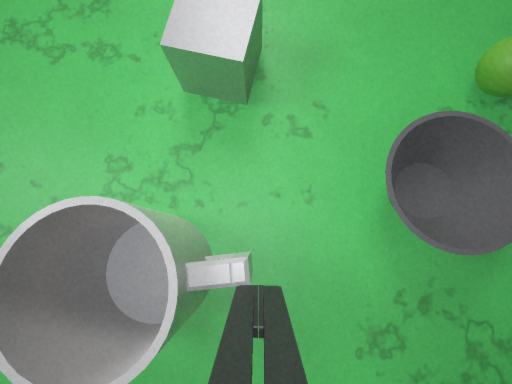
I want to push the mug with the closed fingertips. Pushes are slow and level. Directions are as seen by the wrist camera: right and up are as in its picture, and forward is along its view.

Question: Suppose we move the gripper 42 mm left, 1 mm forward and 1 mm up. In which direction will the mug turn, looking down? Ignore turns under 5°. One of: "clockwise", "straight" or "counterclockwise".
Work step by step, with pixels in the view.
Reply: The push goes from [258, 289] to [159, 287].
In the view, it goes mostly left.
The center of mass is at [146, 274]. Projected to the push's height, it's at [109, 286].
The push's line passes through the center of mass.
Pushing left, through the center of mass, slides it with almost no turn.
Answer: straight

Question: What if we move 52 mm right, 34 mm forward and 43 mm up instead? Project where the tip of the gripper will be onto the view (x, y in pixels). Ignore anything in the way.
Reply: [351, 189]

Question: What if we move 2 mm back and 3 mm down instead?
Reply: [258, 298]

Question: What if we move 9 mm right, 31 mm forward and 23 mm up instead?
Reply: [274, 225]

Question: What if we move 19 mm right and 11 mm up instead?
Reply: [302, 264]
